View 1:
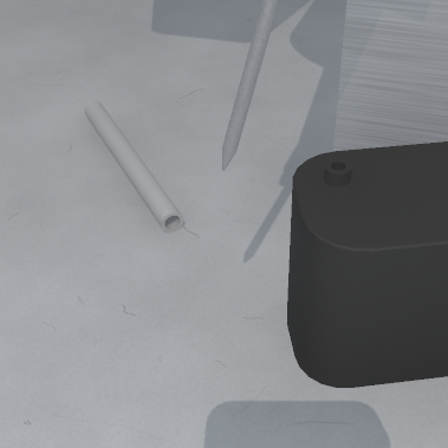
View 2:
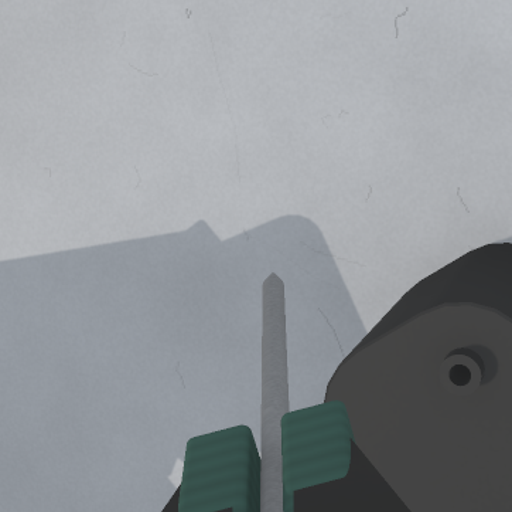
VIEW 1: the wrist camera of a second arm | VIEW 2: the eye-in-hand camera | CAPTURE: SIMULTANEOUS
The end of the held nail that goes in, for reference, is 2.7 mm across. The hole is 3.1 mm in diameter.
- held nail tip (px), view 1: [223, 170]
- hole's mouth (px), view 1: [338, 166]
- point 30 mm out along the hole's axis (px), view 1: [353, 23]
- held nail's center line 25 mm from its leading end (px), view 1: [262, 32]
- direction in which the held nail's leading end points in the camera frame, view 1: [-0.29, 0.79, 0.54]
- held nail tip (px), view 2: [273, 273]
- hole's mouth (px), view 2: [460, 375]
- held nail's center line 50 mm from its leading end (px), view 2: [276, 497]
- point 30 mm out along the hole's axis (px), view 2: [413, 462]
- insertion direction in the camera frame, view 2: [0.23, -0.17, 0.96]
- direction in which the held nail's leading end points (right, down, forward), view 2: [-0.12, -0.33, 0.94]
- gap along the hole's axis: 9.3 mm
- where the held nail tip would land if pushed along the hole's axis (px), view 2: [296, 259]
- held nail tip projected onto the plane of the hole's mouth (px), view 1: [225, 210]

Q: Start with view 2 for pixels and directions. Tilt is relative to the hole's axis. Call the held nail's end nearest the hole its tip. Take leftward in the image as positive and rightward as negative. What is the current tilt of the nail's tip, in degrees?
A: 20.0°

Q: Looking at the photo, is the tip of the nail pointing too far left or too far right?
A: It's pointing too far left.

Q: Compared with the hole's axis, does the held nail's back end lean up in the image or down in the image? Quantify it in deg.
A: down, 9.4 degrees

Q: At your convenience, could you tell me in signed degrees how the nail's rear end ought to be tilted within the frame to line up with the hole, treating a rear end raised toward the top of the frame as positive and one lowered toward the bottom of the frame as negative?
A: +9.4°

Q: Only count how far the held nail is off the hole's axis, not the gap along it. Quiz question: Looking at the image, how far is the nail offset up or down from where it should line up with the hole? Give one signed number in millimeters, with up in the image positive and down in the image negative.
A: +15.1 mm

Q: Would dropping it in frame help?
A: Yes

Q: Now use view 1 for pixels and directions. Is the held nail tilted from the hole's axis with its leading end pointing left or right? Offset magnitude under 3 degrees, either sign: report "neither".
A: left
